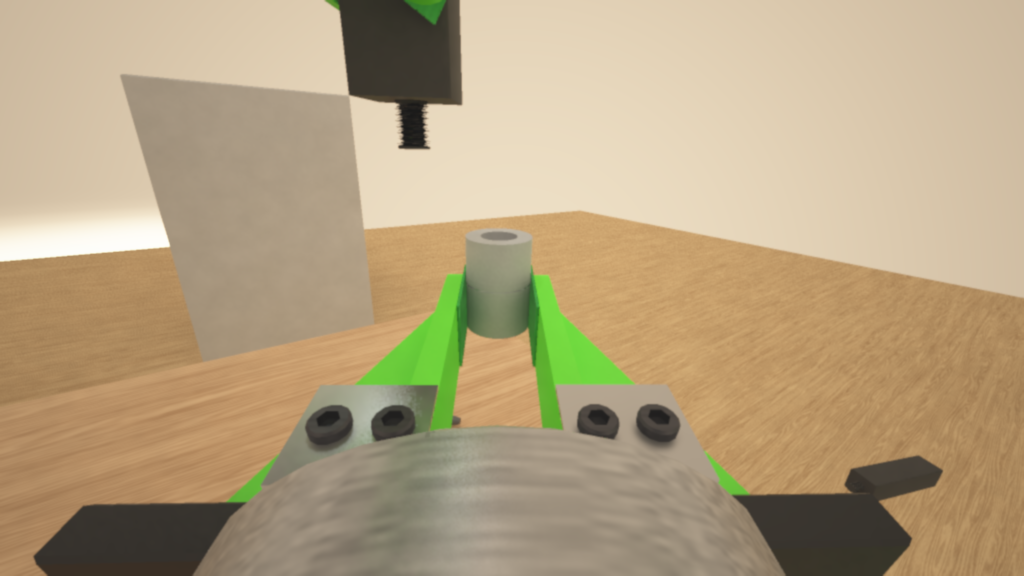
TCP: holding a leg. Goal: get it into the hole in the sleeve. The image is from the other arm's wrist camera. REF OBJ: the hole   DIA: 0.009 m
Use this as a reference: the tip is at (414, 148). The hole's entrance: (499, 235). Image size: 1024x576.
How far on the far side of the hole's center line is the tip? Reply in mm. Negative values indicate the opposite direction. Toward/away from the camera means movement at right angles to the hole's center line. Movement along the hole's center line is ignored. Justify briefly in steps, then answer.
Tip at (414, 148), hole at (499, 235)
Gap along the axis ≈ 18.8 mm
Pushed straight in, it lands at (419, 226)
Its miss has a component of 9.9 px further from the camera
Scale that way ≈ 0.93 px/mm
Offset = 9.9 / 0.93 = 10.6 mm
So: 10.6
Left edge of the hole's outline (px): (480, 236)
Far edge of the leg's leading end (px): (415, 148)
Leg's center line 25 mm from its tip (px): (406, 25)
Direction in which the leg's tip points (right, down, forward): [-0.03, 0.92, 0.38]
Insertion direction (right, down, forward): [-0.03, 0.92, 0.38]
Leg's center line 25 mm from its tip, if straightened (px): (406, 25)
